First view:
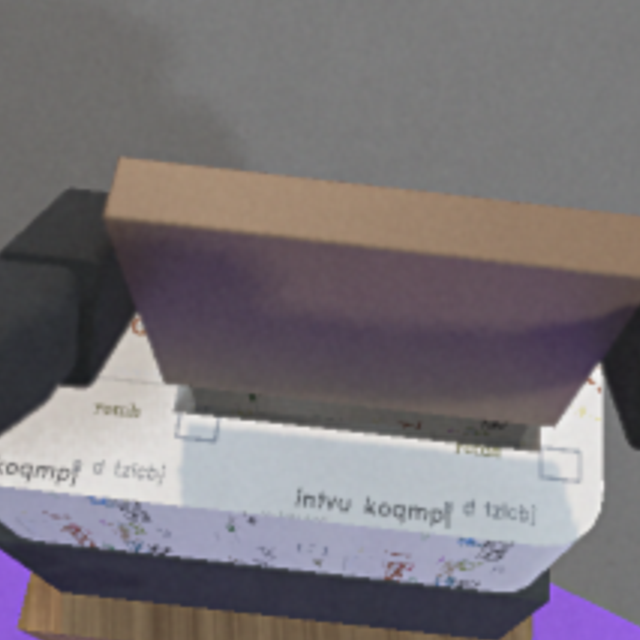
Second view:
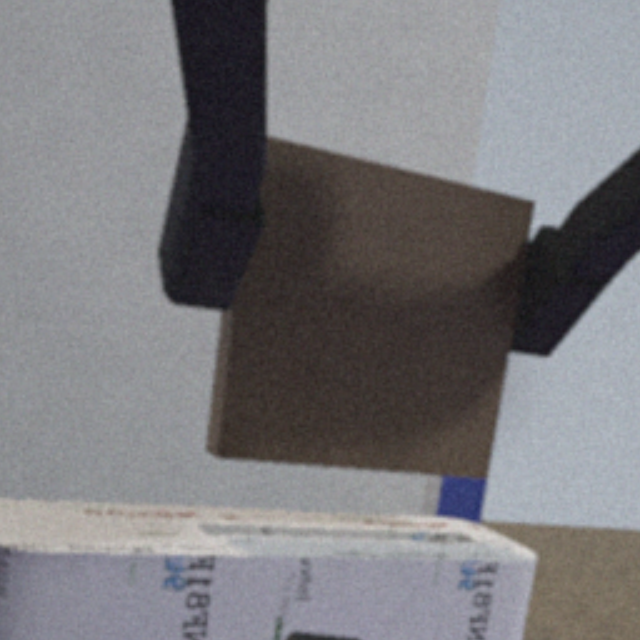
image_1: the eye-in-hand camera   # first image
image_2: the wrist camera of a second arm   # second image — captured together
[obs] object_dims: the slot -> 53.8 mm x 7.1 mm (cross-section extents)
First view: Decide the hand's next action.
It's lined up and straight, so push it straight in.
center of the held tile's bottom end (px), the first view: (362, 381)
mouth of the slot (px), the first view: (359, 408)
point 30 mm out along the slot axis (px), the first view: (366, 339)
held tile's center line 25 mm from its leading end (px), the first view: (370, 316)
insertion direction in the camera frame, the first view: [-0.05, 0.53, 0.85]
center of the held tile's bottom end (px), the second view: (354, 466)
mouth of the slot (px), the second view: (345, 533)
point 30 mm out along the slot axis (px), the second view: (367, 370)
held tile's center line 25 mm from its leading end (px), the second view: (374, 327)
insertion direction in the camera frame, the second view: [-0.15, 0.97, 0.21]
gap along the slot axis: 13 mm
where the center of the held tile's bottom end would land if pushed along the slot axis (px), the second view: (345, 533)
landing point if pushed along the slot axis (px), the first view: (359, 408)
